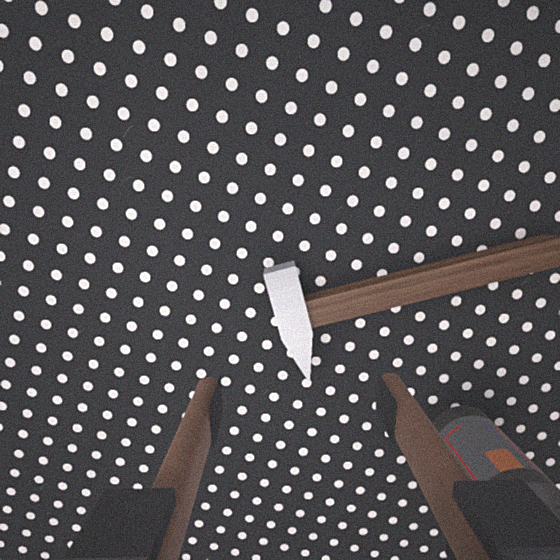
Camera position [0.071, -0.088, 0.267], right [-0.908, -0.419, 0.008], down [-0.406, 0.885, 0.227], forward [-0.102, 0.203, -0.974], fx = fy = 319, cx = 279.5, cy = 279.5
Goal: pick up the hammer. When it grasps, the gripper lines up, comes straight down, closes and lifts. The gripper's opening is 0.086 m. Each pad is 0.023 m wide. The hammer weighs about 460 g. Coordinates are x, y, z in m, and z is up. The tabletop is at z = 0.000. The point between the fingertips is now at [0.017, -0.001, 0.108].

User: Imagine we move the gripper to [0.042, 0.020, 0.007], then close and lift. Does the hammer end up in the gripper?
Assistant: No.
